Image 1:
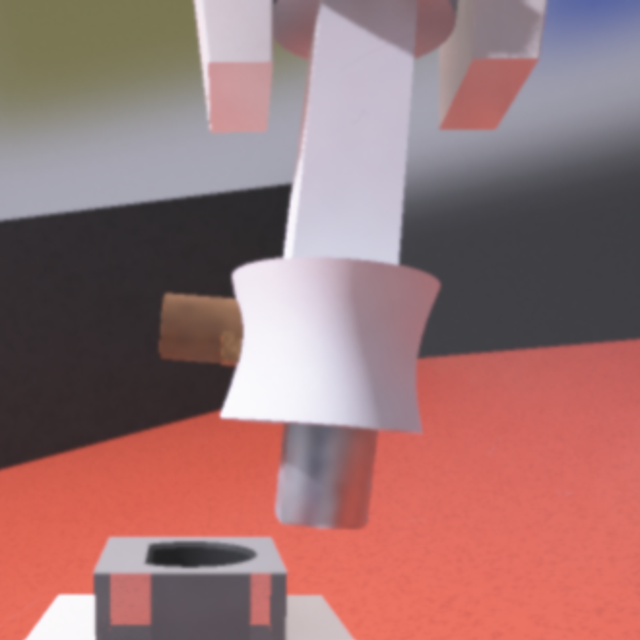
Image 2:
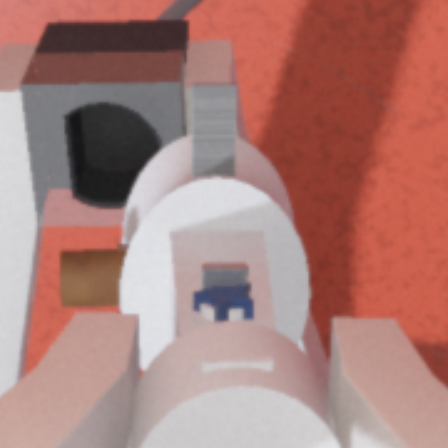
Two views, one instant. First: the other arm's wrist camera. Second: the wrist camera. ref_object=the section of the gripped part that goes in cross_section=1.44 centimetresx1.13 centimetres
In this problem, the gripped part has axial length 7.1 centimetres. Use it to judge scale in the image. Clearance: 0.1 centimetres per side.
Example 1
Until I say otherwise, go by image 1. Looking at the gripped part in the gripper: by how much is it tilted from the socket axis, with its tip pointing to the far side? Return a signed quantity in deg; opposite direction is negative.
-4.3
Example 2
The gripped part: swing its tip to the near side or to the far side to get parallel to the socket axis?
Far side
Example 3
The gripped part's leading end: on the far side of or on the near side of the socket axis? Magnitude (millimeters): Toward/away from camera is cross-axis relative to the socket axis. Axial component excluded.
Near side, 6 mm
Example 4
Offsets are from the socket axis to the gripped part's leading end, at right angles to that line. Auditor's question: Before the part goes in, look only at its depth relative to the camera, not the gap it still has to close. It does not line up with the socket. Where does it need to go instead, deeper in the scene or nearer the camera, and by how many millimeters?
Deeper in the scene, 6 mm
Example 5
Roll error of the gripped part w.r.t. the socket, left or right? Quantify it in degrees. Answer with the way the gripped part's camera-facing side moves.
Left, 2.4°
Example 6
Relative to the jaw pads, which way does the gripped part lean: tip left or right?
Left
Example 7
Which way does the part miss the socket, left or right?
right
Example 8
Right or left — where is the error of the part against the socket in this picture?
Right
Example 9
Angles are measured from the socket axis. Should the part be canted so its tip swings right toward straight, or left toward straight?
Right
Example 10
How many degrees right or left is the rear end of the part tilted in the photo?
4.4° right.
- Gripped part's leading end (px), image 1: (309, 522)
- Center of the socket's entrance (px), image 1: (190, 553)
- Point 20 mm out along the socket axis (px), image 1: (190, 402)
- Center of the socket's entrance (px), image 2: (106, 157)
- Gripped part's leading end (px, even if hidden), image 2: (205, 210)
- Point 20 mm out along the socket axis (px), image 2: (91, 218)
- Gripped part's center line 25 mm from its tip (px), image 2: (213, 284)
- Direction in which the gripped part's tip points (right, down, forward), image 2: [-0.07, -0.47, 0.88]
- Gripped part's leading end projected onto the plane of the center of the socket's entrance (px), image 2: (206, 194)
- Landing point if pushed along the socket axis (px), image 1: (308, 563)
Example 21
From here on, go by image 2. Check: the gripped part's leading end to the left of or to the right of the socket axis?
Right
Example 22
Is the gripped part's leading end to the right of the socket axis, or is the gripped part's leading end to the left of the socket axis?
Right
